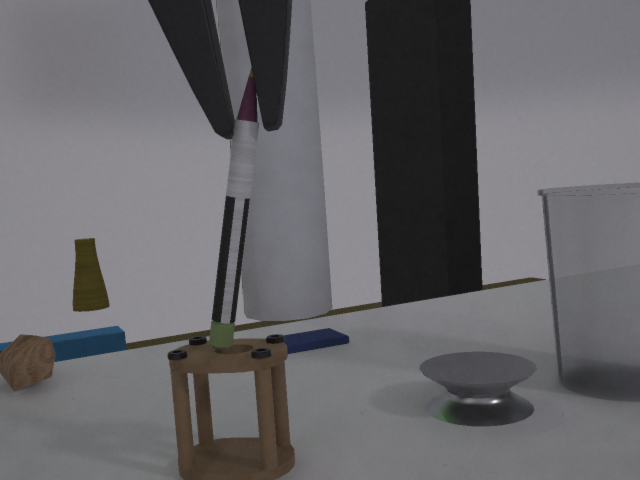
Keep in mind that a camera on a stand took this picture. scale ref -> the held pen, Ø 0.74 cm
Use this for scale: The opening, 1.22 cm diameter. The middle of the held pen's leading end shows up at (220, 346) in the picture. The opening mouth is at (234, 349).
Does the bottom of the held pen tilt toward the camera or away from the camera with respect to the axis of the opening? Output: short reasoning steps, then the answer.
If it were straight, the held pen would be seen about 77° from end-on
It's seen about 73° from end-on
Its tail end leans 77 - 73 = 4° toward the camera, so its bottom points away from the camera
Answer: Away
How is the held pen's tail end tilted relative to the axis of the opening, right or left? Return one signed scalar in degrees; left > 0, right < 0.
-11
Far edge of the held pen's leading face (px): (220, 344)
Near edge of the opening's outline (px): (234, 353)
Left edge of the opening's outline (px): (214, 351)
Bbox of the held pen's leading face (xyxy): [211, 344, 228, 349]
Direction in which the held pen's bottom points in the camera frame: [-0.13, 0.98, 0.14]
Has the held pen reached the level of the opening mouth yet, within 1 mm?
Yes
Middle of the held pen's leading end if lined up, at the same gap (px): (234, 346)
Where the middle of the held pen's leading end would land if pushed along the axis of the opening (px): (220, 349)
